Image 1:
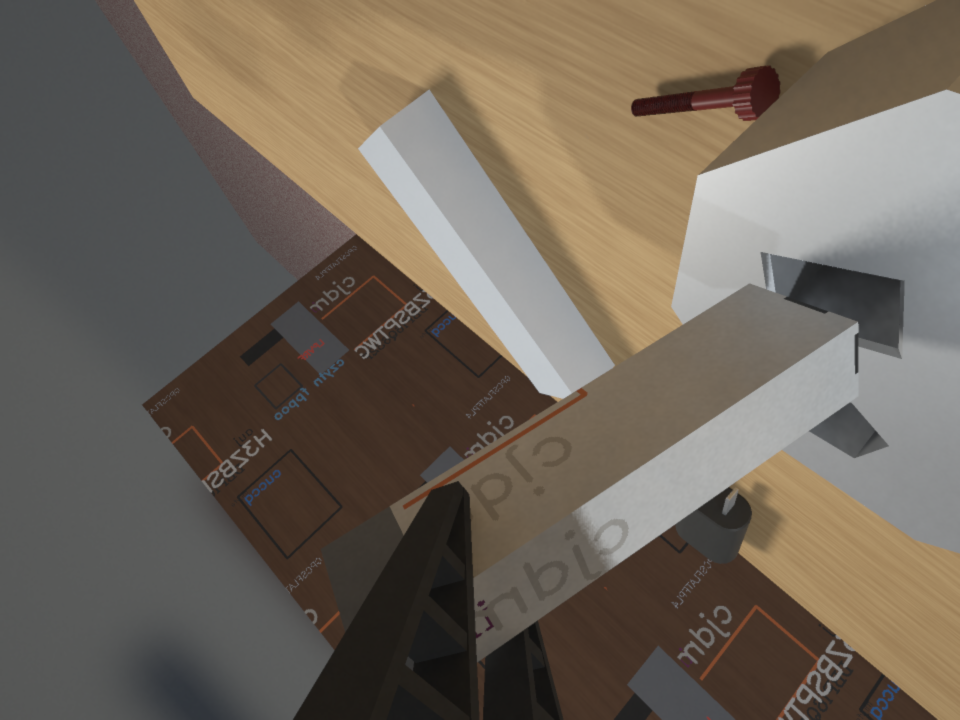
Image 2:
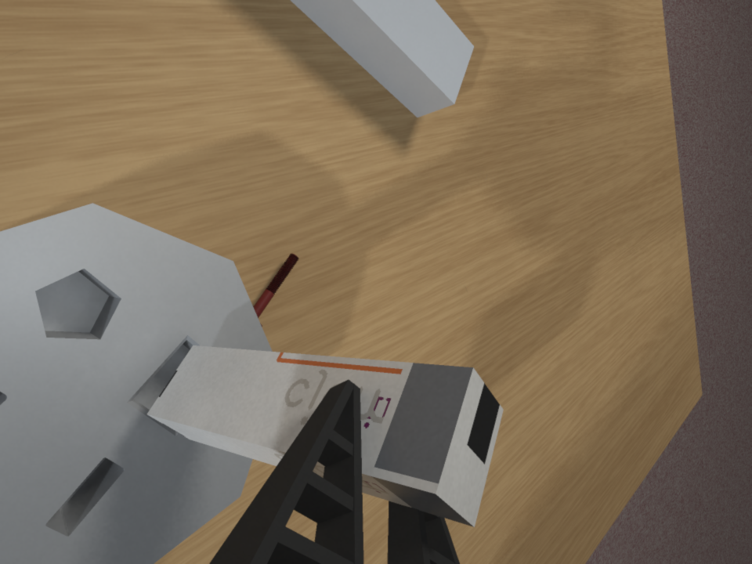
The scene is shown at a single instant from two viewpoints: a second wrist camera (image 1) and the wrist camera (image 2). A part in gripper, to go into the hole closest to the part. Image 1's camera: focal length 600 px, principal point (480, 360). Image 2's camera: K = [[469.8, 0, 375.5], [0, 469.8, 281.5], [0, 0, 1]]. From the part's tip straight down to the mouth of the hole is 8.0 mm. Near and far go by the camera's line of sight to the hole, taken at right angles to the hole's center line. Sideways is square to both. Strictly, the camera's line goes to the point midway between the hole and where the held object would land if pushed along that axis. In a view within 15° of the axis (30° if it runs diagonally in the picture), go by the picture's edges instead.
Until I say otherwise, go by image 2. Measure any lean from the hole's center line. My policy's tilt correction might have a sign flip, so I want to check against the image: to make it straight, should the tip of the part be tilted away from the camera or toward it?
The tip should be tilted away from the camera.
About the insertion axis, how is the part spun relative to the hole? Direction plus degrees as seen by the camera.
CCW 4°
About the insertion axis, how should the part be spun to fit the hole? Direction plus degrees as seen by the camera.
CW 4°
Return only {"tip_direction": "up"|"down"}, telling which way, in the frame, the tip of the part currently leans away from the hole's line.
{"tip_direction": "down"}
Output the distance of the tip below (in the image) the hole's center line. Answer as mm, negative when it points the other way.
0.2
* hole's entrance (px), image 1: (828, 303)
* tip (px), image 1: (801, 337)
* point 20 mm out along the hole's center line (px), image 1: (754, 389)
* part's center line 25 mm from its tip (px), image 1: (673, 421)
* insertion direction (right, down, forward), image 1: [0.70, -0.66, 0.26]
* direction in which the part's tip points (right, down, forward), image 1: [0.85, -0.50, 0.19]
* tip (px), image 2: (191, 392)
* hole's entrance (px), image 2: (181, 385)
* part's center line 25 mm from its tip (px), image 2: (254, 404)
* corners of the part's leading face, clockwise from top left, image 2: (193, 345), (229, 372), (189, 439), (146, 414)
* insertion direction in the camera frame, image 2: [-0.63, -0.02, 0.78]
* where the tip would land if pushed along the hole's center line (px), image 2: (181, 385)
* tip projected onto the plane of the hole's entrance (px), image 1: (830, 304)
